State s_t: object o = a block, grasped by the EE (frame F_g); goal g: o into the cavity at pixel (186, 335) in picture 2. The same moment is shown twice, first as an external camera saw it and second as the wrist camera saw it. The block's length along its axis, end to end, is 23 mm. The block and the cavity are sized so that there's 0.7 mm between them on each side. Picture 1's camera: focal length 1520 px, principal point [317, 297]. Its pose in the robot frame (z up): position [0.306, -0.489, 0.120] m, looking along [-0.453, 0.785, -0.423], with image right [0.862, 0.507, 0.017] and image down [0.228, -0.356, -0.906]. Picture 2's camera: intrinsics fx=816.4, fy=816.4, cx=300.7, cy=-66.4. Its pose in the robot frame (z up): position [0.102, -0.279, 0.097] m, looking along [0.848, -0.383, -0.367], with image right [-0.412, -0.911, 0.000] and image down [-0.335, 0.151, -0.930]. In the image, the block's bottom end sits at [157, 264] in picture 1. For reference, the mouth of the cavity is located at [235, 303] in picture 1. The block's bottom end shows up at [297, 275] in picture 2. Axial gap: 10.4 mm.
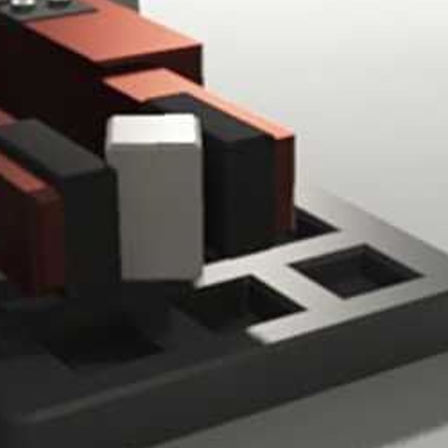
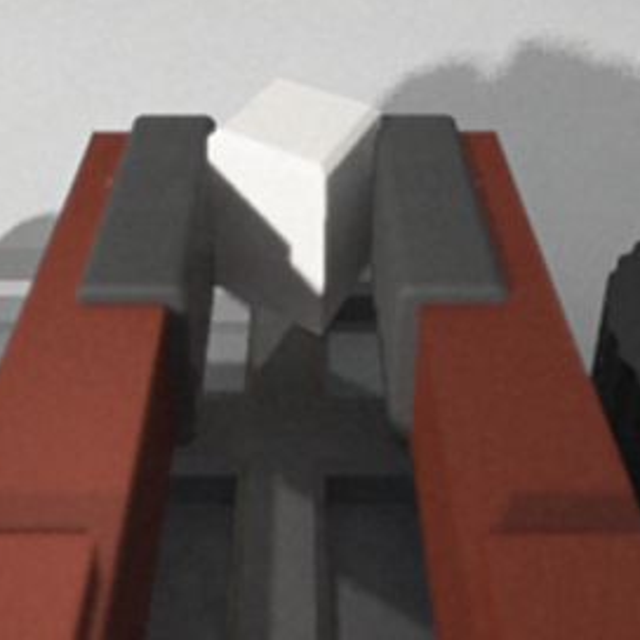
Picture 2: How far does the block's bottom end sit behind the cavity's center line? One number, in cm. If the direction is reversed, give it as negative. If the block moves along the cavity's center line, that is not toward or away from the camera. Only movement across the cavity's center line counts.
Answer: -0.19
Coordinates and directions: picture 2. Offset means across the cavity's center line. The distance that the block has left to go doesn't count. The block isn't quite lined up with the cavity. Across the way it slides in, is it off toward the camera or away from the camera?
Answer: toward
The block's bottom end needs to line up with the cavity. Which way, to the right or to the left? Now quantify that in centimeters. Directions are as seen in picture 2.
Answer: 1.41 cm left
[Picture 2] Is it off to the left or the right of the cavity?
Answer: right
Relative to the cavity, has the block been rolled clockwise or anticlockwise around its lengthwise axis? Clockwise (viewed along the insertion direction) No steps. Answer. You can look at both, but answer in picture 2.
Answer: clockwise
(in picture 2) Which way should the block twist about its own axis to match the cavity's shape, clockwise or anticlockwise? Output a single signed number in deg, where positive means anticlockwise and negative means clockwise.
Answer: +30
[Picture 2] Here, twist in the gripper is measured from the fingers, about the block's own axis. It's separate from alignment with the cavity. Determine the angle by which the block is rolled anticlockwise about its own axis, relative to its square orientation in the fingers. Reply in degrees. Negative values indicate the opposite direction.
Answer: -30
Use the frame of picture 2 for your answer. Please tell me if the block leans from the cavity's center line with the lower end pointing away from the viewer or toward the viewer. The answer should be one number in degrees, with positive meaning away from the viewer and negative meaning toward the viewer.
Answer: 0
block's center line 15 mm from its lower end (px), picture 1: [154, 175]
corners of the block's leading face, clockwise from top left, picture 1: [119, 249], [195, 248], [197, 279], [117, 281]
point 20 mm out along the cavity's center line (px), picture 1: [234, 191]
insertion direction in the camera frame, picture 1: [-0.02, 0.91, 0.42]
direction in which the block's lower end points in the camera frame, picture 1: [-0.02, 0.91, 0.42]
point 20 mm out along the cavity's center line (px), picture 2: [177, 208]
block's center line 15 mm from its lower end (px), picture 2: [297, 174]
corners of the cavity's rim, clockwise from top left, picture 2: [136, 288], [250, 288], [242, 389], [111, 389]
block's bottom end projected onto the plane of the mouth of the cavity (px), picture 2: [297, 339]
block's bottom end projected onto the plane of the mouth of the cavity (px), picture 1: [159, 322]
